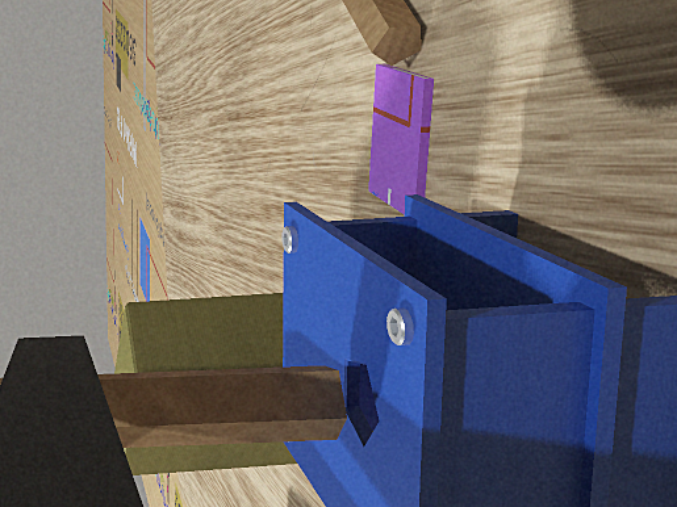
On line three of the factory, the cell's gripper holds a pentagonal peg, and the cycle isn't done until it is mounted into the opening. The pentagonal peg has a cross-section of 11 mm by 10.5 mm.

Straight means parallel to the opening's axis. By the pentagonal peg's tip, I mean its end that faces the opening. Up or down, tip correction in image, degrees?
Up 2°
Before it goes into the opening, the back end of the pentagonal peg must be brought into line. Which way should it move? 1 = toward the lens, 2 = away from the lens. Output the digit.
1
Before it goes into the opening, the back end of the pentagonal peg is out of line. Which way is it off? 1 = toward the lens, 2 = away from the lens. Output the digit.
2
